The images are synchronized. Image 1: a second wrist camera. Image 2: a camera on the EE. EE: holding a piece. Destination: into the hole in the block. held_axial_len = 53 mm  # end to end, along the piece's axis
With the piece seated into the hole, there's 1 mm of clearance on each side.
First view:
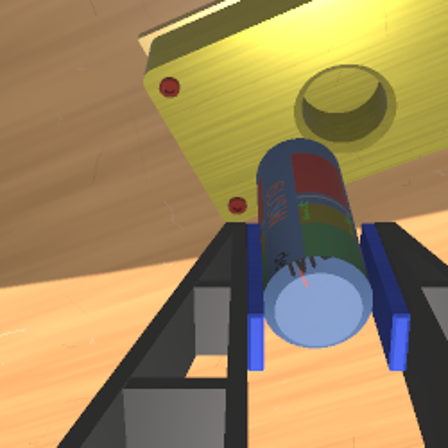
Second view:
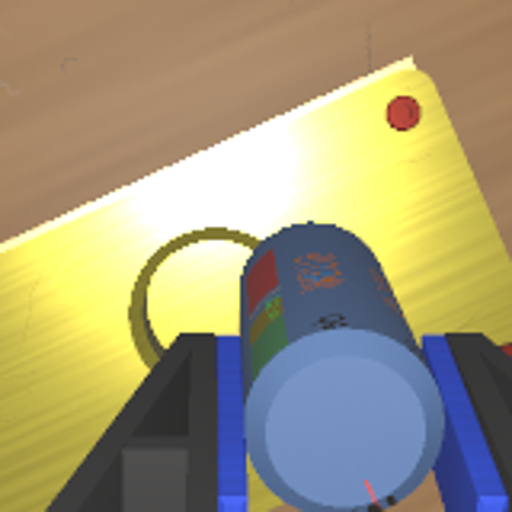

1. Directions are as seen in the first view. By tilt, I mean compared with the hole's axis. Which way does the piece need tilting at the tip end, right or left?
Right

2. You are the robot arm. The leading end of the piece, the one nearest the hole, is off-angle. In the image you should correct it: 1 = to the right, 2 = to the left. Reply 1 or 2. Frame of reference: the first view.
1

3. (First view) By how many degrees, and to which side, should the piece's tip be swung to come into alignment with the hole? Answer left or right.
2 degrees, right

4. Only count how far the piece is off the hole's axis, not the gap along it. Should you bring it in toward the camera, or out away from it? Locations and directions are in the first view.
In toward the camera

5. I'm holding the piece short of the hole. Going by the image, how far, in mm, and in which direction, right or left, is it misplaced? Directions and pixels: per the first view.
13 mm, left

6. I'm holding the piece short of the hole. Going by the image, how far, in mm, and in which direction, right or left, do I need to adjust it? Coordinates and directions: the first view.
13 mm, right

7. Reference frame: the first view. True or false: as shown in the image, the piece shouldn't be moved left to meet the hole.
True

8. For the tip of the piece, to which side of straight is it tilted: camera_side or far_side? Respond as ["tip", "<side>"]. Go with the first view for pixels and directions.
["tip", "far_side"]

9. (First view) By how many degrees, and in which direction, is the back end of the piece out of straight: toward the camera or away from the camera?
9°, toward the camera
